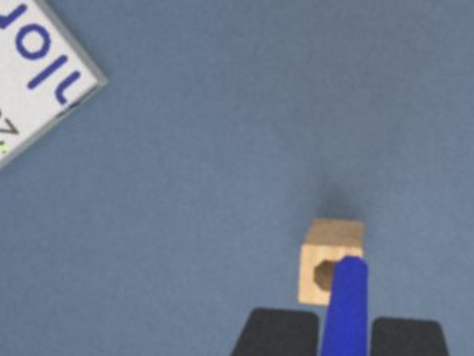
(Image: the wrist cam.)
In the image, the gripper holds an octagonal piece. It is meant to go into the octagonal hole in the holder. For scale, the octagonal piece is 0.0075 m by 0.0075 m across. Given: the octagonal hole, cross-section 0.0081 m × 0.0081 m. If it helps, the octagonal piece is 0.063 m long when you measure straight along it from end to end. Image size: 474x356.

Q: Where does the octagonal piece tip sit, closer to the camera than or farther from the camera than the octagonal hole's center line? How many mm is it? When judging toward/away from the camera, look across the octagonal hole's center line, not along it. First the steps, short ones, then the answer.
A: Tip at (351, 271), octagonal hole at (329, 276)
Gap along the axis ≈ 10.8 mm
Pushed straight in, it lands at (352, 258)
Its miss has a component of 20.8 px closer to the camera
Scale that way ≈ 3.97 px/mm
Offset = 20.8 / 3.97 = 5.2 mm
=> closer, 5.2 mm

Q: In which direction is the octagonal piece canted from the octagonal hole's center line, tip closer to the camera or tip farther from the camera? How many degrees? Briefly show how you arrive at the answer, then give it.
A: Tip at (351, 271)
30 mm back along its center line: (346, 323)
If it were straight, that would be at (346, 318)
The difference has a component of 5.7 px farther from the camera
At about 5.29 px/mm, that's 5.7 / 5.29 = 1.1 mm
Its rear end leans asin(1.1 / 30) = 2° that way, so its tip points closer to the camera
=> closer, 2°

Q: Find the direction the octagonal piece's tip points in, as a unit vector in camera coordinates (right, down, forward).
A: [0.04, -0.19, 0.98]

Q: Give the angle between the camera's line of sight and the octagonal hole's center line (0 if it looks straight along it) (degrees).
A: 17°

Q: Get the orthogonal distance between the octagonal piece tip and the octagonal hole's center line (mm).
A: 7.1 mm
